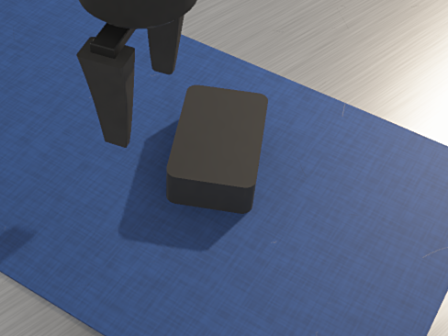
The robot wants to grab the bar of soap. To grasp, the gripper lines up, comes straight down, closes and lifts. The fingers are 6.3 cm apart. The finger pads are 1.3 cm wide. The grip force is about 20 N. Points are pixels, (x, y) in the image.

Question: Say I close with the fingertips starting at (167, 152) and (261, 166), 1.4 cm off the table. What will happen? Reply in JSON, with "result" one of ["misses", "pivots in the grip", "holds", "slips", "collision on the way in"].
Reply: {"result": "holds"}
